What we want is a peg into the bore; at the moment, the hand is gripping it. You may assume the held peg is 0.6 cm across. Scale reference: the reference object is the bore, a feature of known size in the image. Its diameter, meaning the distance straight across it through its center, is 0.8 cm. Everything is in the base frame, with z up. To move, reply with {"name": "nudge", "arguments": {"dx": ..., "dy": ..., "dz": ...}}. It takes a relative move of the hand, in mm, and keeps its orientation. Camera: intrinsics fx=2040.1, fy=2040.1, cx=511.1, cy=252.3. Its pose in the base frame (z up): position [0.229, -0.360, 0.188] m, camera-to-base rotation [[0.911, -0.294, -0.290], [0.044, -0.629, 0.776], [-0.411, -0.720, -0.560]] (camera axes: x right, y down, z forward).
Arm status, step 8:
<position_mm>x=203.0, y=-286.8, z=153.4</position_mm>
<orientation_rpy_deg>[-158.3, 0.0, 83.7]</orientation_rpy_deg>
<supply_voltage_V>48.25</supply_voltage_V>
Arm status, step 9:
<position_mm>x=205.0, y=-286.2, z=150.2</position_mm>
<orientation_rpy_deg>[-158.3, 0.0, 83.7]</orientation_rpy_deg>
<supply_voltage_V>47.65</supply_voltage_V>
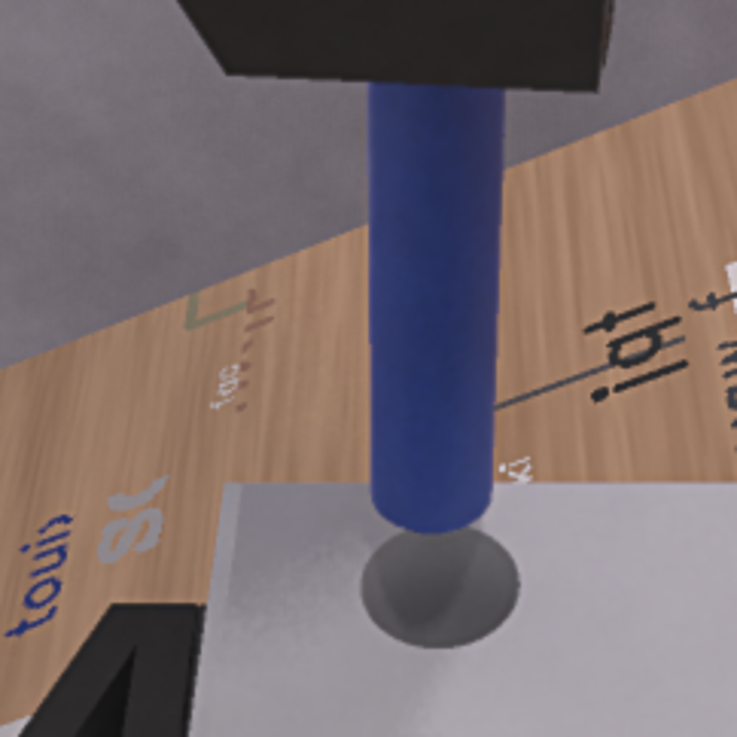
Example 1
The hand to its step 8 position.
{"name": "nudge", "arguments": {"dx": -2.0, "dy": -0.6, "dz": 3.2}}
